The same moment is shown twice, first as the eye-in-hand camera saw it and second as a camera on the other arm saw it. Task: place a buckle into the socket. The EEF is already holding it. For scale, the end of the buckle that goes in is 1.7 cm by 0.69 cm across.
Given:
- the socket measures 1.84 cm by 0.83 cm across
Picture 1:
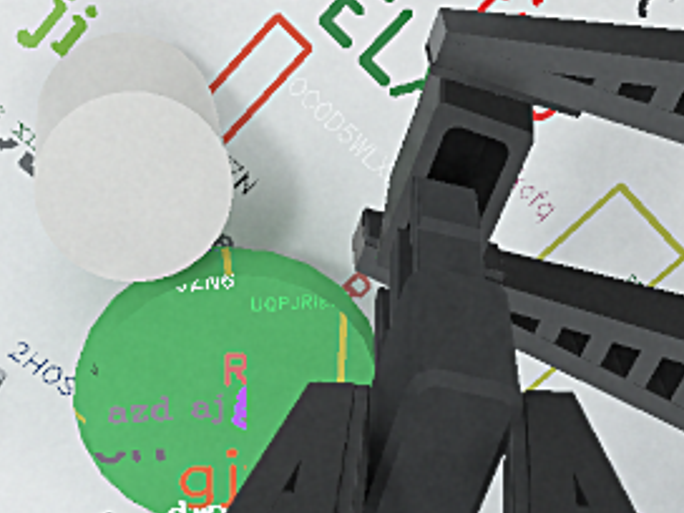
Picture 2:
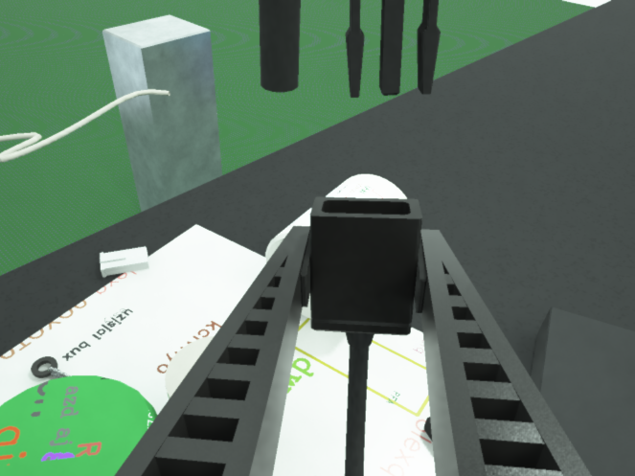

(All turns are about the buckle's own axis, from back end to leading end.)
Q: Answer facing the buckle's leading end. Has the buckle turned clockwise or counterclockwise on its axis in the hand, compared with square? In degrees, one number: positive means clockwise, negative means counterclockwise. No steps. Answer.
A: -14.7

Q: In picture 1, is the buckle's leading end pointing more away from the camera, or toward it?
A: away

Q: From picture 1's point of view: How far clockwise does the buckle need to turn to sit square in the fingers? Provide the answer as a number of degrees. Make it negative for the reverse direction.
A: -14.7

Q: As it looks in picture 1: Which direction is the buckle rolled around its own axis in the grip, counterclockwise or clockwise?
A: clockwise

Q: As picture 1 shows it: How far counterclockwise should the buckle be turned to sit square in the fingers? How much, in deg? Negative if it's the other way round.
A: 14.7
